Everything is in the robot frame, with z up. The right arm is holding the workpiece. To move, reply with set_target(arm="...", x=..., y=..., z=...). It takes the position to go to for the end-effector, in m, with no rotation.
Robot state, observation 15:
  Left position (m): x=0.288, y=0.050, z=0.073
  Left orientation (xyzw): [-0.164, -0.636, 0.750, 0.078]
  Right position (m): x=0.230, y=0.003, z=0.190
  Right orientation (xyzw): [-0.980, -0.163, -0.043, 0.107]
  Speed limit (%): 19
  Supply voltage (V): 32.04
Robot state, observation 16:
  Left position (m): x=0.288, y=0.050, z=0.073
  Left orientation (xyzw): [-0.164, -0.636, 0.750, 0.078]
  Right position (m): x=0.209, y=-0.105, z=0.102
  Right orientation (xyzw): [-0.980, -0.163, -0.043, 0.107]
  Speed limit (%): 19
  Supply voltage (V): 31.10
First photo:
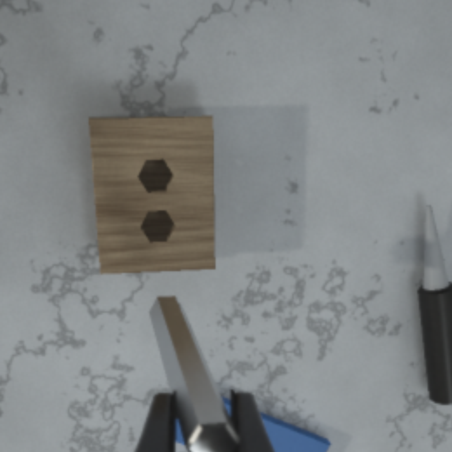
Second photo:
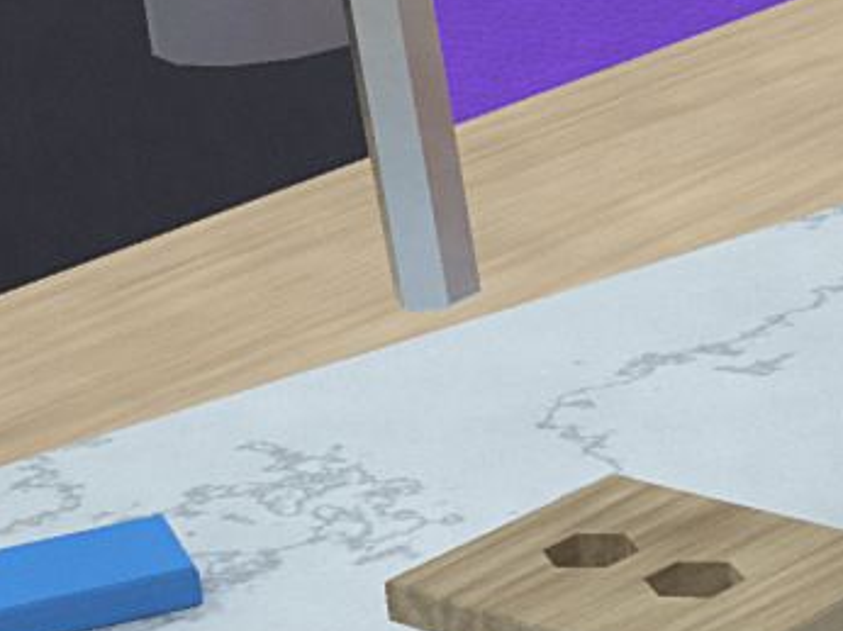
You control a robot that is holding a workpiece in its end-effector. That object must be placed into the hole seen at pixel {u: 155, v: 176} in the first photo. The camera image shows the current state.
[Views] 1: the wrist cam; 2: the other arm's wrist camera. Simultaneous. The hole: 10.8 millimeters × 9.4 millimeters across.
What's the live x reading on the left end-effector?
0.288
